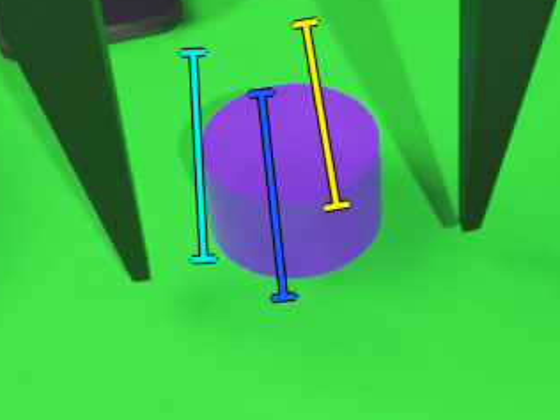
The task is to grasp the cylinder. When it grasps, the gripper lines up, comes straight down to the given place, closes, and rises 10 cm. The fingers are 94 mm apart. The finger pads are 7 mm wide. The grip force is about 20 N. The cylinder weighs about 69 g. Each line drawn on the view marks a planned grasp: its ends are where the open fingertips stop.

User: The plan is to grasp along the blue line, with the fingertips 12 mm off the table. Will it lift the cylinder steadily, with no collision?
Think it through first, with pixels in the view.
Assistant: Open fingertips: [261, 93] and [283, 297]
Way in: clear.
The fingers overlap it by 21 mm from their tips.
Width at the pads: 54 mm
Once gripped, the pads press on it head-on.
Weight: about 69 g
Center of mass: [293, 179], 7 mm horizontally from the middle of where it's gripped
The pads can hold that.
Answer: Yes.
